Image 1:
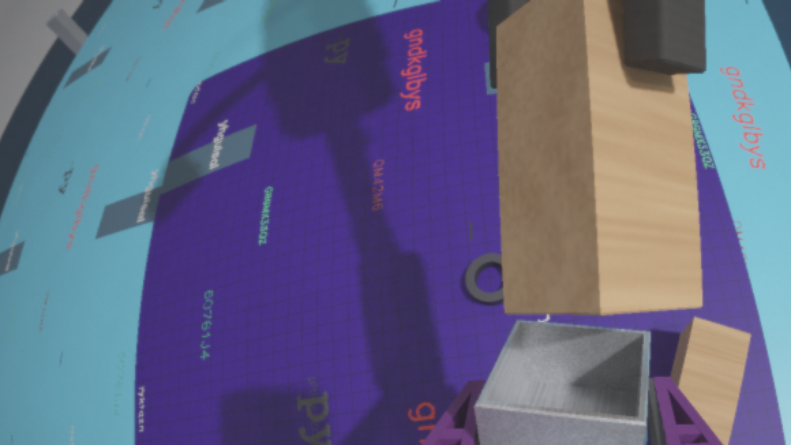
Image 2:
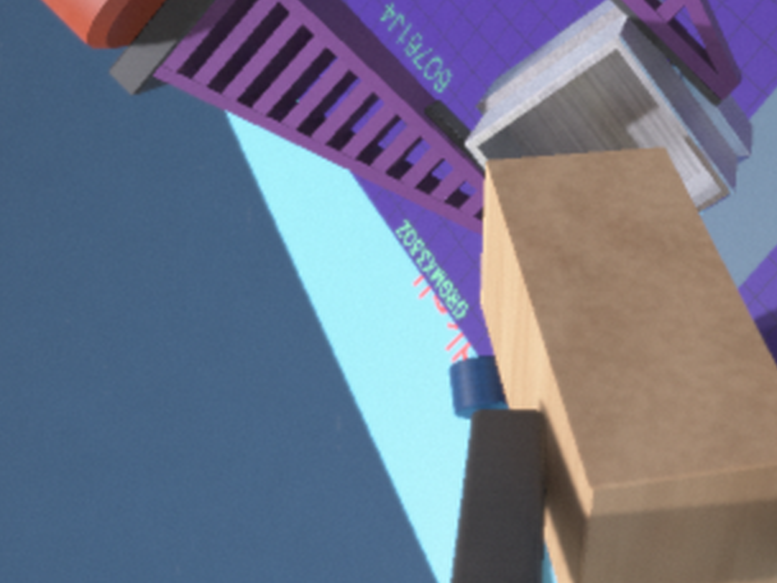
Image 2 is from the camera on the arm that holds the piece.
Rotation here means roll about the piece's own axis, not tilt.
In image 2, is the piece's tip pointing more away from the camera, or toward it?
away
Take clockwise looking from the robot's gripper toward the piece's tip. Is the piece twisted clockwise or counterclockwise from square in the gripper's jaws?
clockwise
